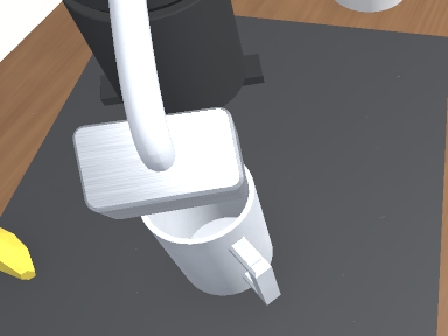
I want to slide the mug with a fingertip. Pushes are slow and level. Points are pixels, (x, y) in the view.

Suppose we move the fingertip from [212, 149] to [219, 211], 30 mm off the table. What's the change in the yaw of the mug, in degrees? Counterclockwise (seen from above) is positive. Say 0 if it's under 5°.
0
